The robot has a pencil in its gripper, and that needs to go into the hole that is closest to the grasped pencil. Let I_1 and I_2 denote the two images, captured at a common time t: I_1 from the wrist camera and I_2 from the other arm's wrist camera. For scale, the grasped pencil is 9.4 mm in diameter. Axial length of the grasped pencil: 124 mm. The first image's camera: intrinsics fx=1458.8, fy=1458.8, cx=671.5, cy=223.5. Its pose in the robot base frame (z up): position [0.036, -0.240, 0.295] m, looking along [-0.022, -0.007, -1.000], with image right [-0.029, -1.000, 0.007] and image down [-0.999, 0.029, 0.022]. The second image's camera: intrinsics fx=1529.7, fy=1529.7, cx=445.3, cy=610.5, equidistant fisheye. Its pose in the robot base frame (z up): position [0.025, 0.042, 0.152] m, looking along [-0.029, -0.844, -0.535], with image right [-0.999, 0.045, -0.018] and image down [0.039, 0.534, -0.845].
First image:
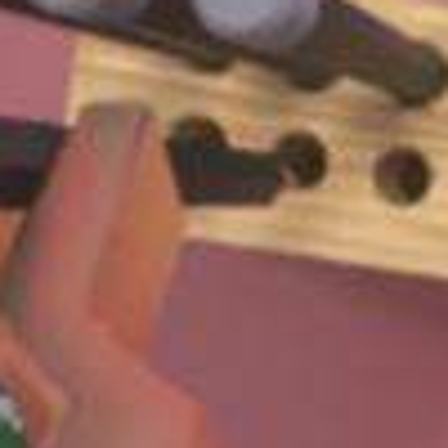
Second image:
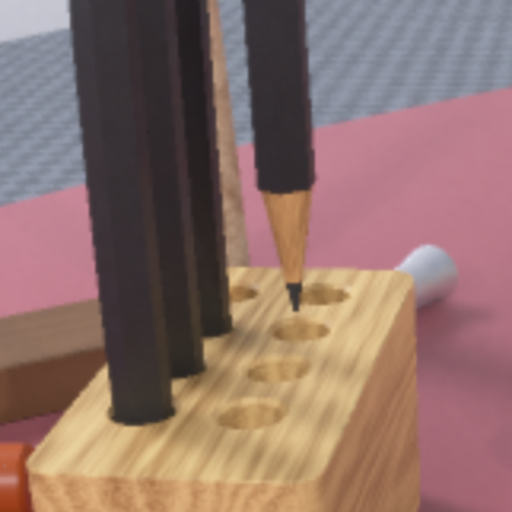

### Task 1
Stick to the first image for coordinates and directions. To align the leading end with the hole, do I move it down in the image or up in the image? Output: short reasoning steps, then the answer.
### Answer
Leading end at [295, 181], hole at [298, 161]
Gap along the axis ≈ 8.9 mm
Pushed straight in, it lands at [309, 181]
Its miss has a component of 20.7 px down in the image
Scale that way ≈ 6.15 px/mm
Offset = 20.7 / 6.15 = 3.4 mm
=> up
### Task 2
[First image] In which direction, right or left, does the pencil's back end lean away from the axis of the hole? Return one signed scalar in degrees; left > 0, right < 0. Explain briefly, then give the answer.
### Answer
Leading end at [295, 181]
50 mm back along its center line: [183, 173]
If it were straight, that would be at [193, 178]
The difference has a component of 9.8 px left
At about 8.2 px/mm, that's 9.8 / 8.2 = 1.2 mm
Its back end leans asin(1.2 / 50) = 1° that way, so its leading end points right
=> 1
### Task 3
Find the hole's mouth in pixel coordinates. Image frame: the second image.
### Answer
[277, 368]
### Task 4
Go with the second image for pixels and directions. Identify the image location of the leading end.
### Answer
[296, 310]
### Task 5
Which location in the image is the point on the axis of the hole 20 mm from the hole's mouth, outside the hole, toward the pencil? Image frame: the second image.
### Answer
[269, 248]
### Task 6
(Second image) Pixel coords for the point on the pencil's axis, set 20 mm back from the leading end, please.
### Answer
[287, 189]
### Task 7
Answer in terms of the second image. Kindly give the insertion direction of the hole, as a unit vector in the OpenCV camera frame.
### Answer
[0.02, 0.84, 0.53]
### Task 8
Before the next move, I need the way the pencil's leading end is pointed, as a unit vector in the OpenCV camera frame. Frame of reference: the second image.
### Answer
[0.03, 0.83, 0.55]
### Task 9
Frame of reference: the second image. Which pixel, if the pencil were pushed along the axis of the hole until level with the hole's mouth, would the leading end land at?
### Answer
[299, 363]
